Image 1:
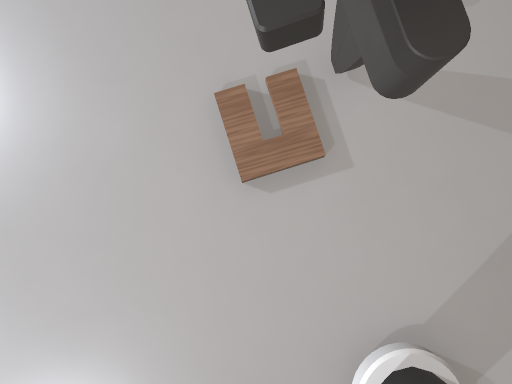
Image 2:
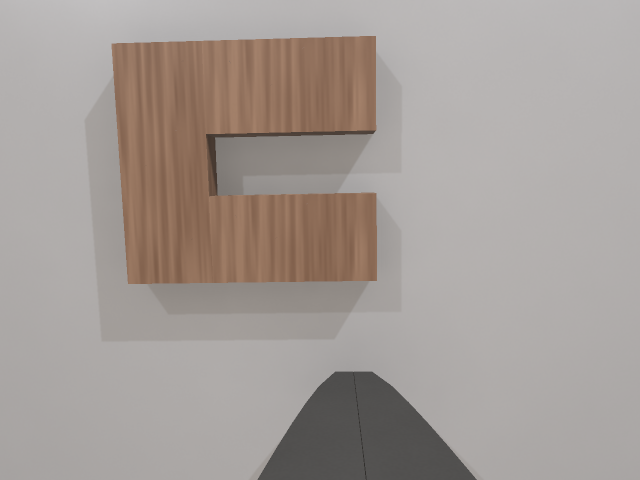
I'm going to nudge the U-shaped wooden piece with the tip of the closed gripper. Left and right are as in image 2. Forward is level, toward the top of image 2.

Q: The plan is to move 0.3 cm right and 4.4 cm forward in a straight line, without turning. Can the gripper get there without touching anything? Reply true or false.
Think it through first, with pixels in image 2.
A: Path of the gripper's tip: [353, 386] to [364, 263]
Height above the table: 0.5 cm to 0.5 cm
After 3.4 cm, a finger hits the U-shaped wooden piece at [363, 279].
Answer: false
